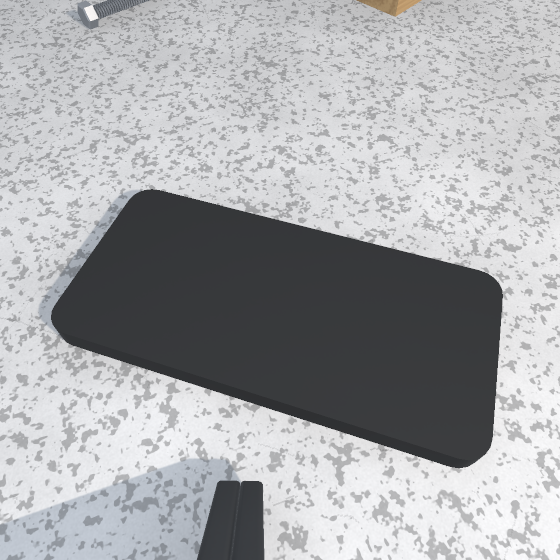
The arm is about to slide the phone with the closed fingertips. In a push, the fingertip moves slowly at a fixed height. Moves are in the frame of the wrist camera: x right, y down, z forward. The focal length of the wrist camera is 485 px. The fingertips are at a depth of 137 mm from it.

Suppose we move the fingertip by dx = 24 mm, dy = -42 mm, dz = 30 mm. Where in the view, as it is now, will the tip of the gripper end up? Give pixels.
(316, 333)

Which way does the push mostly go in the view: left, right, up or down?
up

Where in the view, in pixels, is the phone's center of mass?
(281, 306)

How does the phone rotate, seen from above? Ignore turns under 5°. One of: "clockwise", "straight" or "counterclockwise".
counterclockwise

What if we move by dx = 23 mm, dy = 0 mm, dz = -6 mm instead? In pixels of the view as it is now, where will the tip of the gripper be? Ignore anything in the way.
(324, 504)

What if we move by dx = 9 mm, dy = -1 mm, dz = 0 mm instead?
(271, 493)
